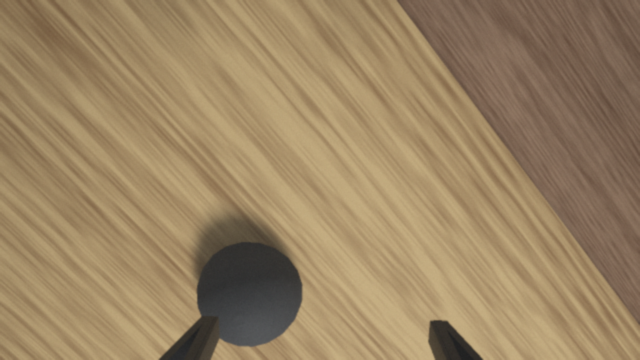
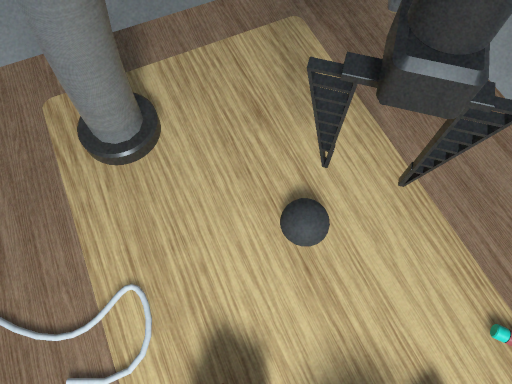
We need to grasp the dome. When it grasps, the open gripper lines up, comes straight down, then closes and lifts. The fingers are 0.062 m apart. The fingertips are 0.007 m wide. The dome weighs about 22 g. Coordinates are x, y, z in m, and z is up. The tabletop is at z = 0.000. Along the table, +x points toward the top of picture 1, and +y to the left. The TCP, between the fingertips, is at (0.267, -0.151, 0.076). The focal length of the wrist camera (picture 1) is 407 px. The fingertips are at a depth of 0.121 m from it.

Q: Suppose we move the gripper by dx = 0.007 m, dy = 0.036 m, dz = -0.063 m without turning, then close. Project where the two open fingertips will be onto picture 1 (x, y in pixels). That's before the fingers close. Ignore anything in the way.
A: (174, 229) and (313, 231)

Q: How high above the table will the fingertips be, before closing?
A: 0.014 m

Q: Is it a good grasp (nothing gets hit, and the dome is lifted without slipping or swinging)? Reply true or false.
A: false

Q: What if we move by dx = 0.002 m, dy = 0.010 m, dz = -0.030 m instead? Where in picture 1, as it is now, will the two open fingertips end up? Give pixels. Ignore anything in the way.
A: (213, 273) and (382, 276)

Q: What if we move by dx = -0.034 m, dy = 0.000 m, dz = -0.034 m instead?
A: (246, 352) and (402, 355)

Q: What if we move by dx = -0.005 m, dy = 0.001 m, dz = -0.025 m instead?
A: (236, 298) and (409, 301)

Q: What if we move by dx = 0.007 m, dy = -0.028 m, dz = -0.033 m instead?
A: (315, 258) and (483, 261)

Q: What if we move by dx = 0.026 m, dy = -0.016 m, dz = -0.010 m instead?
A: (275, 233) and (479, 236)

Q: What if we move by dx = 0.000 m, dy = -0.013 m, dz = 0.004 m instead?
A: (260, 335) and (476, 339)
